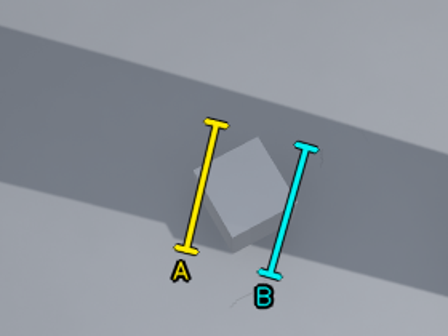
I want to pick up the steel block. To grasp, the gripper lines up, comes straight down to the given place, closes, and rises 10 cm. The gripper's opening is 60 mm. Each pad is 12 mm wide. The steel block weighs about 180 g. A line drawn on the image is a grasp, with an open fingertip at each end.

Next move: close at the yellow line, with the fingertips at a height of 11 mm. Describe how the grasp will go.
It slips out as the fingers close.
